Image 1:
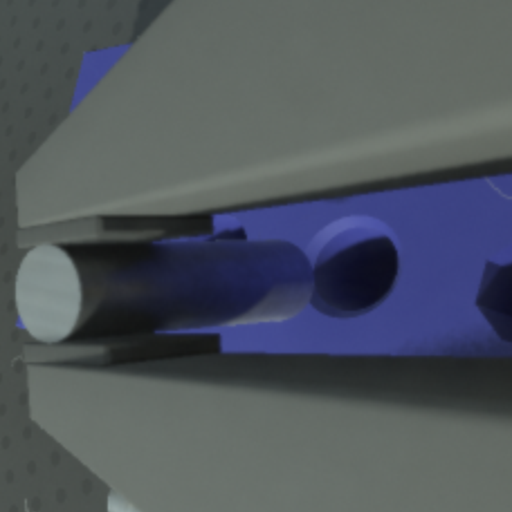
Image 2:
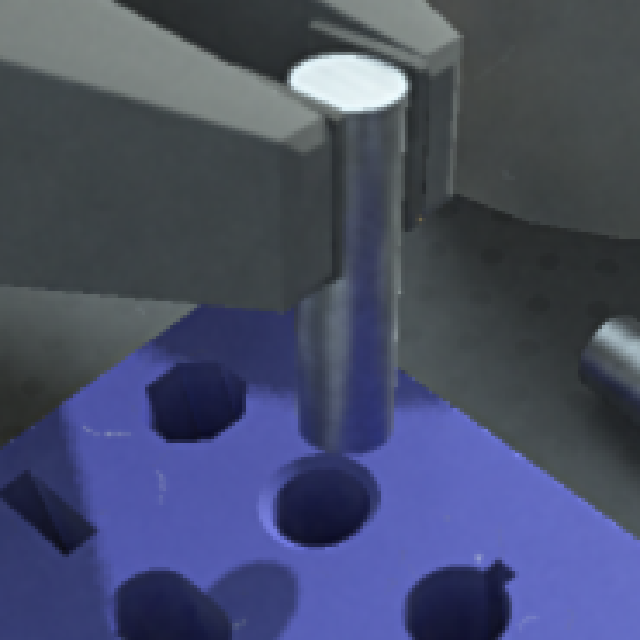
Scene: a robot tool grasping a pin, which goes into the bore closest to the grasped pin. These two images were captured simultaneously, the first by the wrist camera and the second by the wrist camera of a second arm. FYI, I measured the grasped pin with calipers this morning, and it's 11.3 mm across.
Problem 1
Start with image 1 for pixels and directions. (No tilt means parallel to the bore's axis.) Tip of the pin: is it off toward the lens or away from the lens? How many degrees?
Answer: Away from the lens, 5°
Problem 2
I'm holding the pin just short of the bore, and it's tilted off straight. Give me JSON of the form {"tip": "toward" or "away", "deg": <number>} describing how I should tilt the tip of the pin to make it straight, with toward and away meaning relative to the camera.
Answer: {"tip": "toward", "deg": 5}
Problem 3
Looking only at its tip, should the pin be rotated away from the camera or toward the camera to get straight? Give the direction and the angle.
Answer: Toward the camera, 5°
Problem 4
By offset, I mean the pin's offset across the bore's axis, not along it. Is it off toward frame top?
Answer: No
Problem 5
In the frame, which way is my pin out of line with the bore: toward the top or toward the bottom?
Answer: bottom
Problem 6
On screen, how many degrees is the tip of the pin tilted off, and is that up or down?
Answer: 13°, up
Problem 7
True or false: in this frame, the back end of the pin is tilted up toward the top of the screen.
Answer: False
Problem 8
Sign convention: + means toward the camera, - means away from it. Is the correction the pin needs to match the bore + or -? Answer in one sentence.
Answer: The correction is +.
